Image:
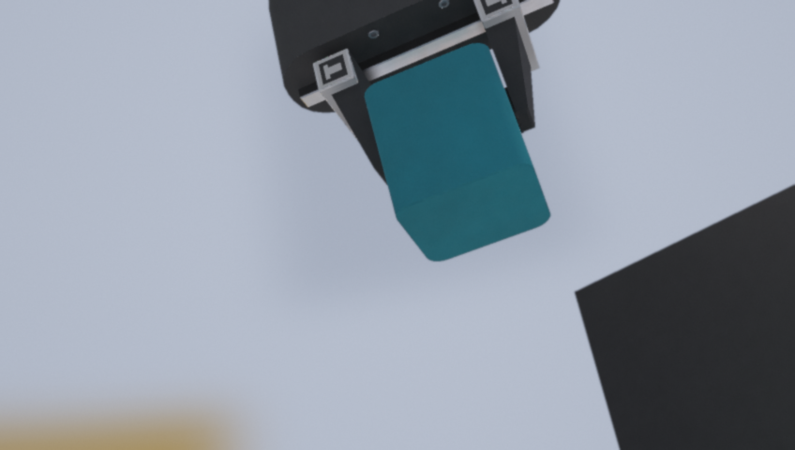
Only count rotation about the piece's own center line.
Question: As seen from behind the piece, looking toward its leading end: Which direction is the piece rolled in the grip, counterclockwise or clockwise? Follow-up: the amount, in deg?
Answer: 1° counterclockwise
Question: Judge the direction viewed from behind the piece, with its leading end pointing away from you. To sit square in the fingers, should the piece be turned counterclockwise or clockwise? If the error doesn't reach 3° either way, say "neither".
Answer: neither
